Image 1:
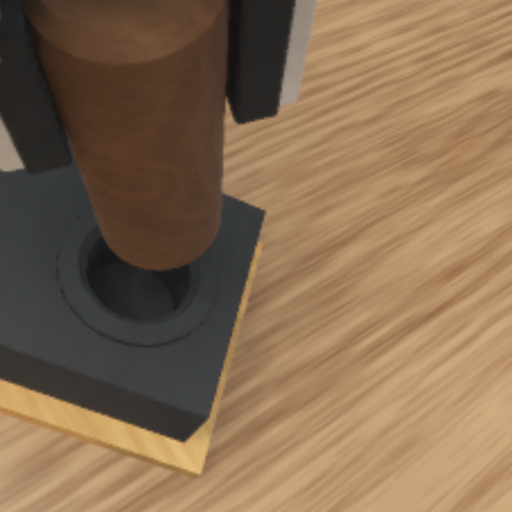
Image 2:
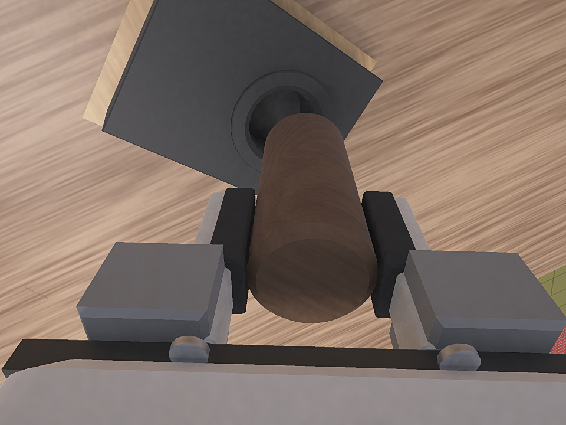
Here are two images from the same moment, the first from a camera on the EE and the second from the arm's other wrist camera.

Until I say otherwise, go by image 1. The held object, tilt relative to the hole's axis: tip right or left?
right
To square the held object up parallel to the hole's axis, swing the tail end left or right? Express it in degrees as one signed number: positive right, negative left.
14
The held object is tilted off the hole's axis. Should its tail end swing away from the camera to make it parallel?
yes
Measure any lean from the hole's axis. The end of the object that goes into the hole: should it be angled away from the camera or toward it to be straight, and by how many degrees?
Toward the camera, 11°
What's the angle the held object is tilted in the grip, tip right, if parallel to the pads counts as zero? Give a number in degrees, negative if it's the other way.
0
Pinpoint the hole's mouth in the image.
(141,268)
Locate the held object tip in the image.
(160,218)
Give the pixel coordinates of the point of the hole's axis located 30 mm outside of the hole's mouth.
(170,194)
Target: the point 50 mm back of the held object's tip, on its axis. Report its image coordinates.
(133,36)
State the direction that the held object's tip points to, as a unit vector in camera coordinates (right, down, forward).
[0.00, 0.27, 0.96]
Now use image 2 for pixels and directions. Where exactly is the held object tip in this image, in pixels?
(304,149)
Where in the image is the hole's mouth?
(284,126)
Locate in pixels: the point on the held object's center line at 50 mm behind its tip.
(309,245)
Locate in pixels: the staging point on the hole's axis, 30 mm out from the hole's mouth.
(313,160)
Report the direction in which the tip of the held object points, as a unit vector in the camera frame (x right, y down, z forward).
[0.02, -0.54, 0.84]
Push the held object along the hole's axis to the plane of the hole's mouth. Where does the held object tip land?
(284,126)
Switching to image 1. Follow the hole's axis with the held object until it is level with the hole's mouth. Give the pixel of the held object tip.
(140,267)
